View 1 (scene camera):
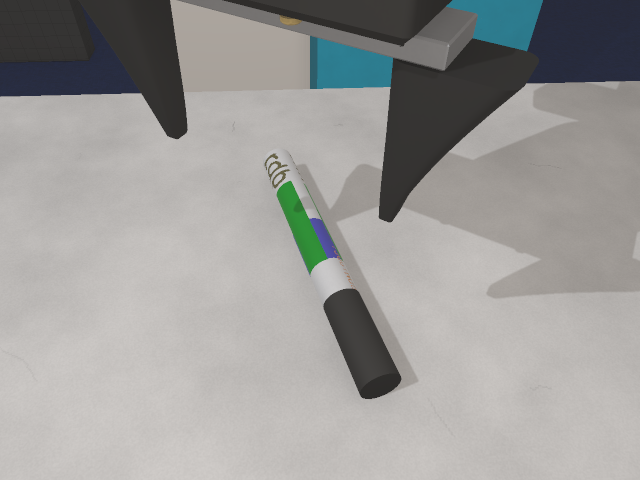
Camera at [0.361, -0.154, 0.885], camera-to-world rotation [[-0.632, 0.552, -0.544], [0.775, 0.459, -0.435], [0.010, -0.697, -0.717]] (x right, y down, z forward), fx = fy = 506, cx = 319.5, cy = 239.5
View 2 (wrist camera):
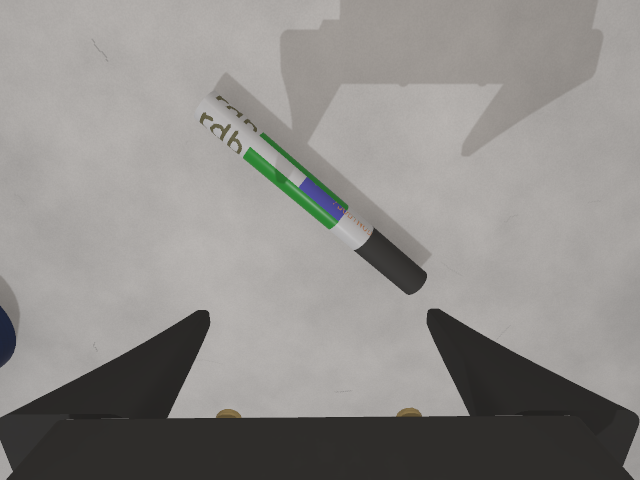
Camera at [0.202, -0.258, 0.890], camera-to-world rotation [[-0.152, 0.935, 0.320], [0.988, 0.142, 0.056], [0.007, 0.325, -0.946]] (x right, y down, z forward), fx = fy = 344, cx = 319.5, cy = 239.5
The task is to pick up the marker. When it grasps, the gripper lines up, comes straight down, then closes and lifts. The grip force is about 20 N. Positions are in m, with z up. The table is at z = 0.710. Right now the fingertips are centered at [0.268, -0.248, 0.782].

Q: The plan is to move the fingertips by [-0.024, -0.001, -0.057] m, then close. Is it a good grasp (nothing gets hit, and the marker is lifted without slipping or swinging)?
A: No

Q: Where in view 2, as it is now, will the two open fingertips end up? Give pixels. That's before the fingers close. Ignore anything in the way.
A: [245, 214] and [403, 213]

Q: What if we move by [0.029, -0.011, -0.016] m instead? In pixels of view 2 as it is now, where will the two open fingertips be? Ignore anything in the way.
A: [190, 352] and [372, 351]

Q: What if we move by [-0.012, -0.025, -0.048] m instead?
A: [188, 234] and [352, 233]

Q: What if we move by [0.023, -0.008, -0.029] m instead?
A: [208, 323] and [378, 322]

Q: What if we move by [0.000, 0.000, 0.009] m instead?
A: [202, 331] and [434, 330]
